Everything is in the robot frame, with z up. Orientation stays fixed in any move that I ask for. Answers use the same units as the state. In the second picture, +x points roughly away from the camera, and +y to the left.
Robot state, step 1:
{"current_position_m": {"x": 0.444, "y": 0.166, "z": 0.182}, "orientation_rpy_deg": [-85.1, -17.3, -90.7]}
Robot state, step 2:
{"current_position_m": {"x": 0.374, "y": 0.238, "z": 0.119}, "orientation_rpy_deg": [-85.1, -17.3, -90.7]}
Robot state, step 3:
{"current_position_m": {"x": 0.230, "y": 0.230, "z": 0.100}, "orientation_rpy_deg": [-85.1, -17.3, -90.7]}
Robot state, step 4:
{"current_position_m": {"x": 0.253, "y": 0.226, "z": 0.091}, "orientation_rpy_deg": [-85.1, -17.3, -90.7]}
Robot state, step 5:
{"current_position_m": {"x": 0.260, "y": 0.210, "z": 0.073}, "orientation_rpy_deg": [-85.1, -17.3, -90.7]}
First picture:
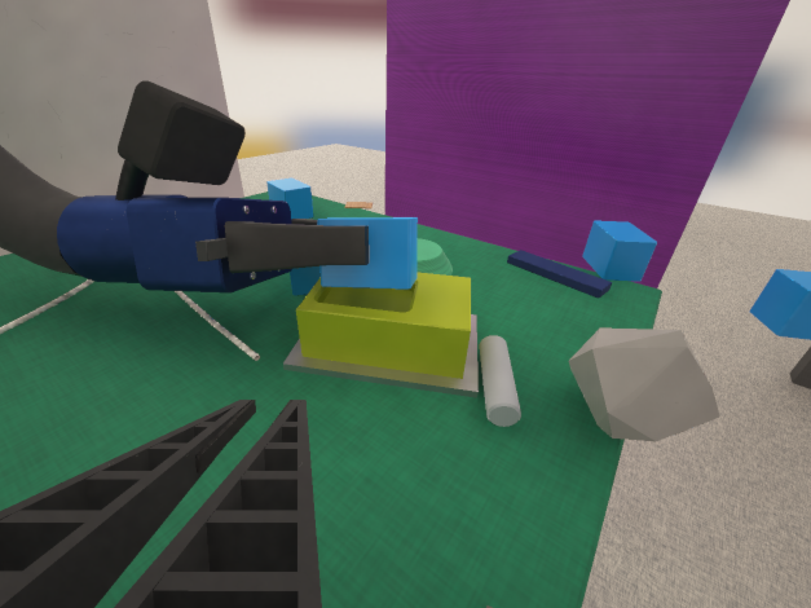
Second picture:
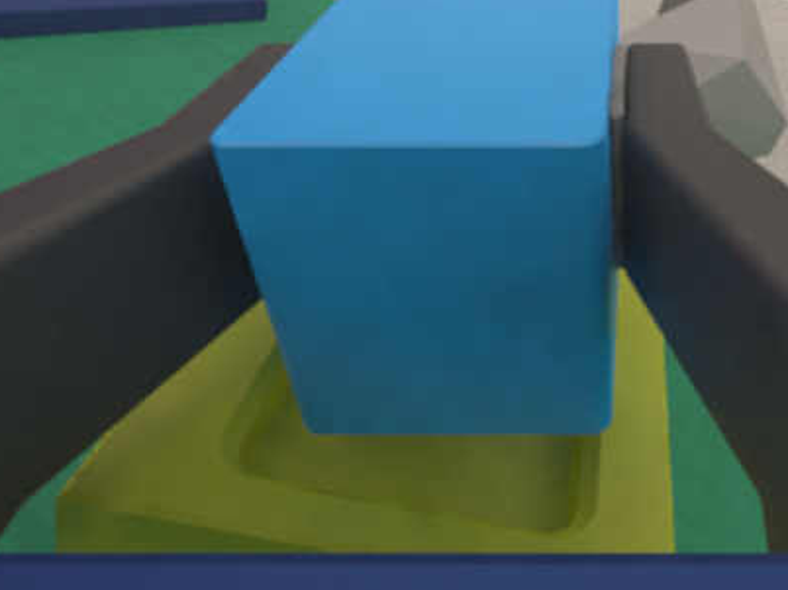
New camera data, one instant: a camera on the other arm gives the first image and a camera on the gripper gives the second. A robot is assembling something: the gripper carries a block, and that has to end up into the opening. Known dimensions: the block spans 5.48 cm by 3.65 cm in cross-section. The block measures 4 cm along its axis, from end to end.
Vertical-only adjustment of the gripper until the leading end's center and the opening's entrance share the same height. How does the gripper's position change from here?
{"x": 0.000, "y": 0.000, "z": -0.007}

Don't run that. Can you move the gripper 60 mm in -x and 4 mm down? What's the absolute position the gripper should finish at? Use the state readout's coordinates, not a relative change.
{"x": 0.200, "y": 0.210, "z": 0.069}

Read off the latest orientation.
[-85.1, -17.3, -90.7]
